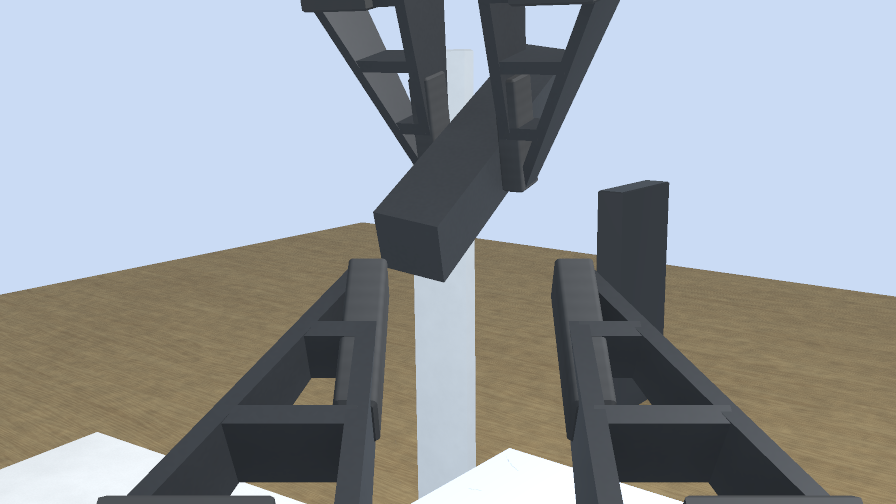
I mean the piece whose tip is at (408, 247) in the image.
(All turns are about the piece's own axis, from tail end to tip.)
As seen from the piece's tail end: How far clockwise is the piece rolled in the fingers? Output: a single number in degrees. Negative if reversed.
-9.3
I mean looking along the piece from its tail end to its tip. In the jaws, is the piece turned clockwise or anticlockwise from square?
anticlockwise
